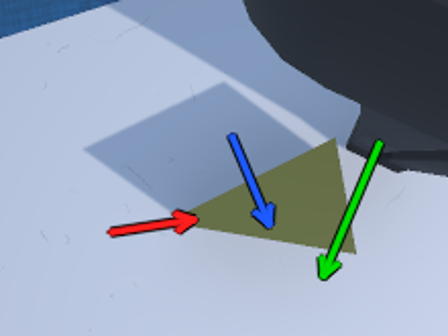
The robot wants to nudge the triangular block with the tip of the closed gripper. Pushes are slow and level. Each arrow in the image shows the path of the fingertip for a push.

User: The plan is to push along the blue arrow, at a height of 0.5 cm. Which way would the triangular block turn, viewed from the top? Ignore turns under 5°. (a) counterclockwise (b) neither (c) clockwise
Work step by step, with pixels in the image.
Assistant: The push goes from (232, 136) to (269, 224).
In the image, it goes mostly down.
The center of mass is at (283, 205).
The push's line passes left of the center of mass.
Pushing down, left of the center of mass, turns it counterclockwise.
Answer: a
